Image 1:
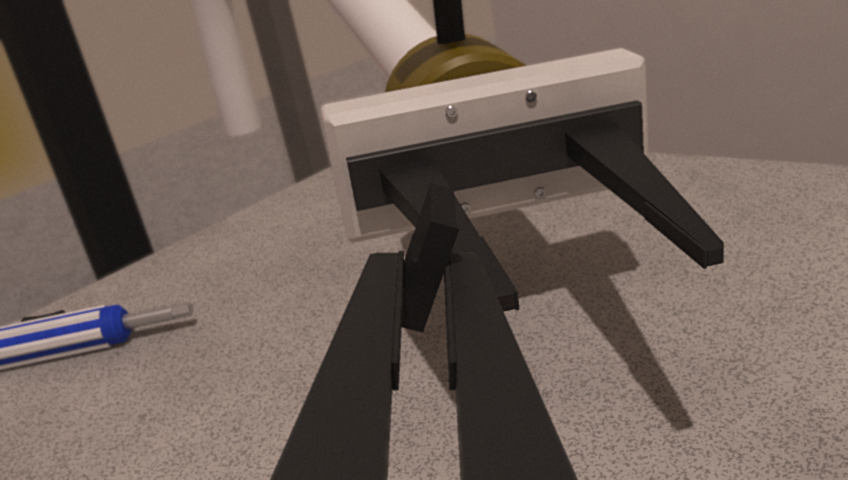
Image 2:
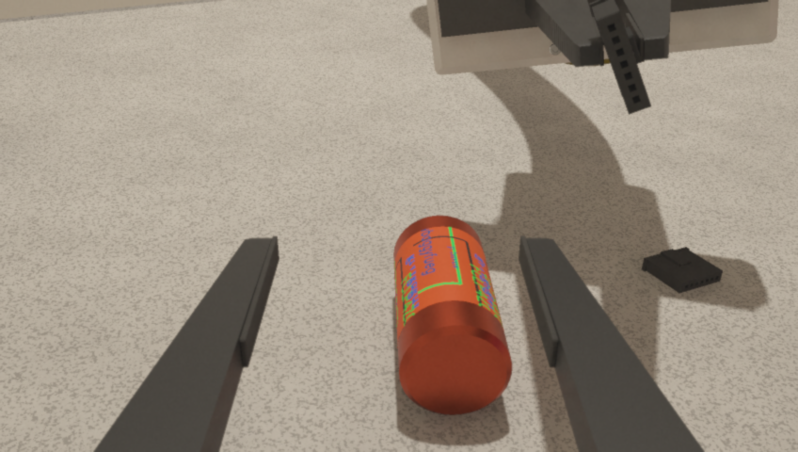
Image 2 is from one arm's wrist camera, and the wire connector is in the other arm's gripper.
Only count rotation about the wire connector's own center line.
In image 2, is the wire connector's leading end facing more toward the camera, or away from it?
toward

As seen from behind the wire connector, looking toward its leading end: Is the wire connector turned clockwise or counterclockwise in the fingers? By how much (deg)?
clockwise, 17°

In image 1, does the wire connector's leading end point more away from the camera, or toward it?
away
